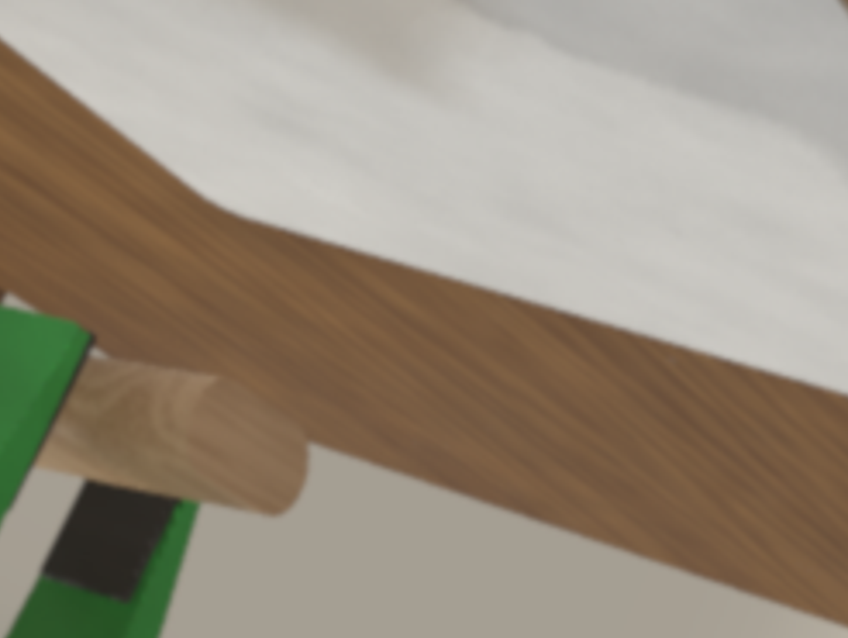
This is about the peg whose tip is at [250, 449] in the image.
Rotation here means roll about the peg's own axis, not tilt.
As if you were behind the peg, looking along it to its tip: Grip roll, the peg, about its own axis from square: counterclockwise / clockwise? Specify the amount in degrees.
clockwise, 6.5°
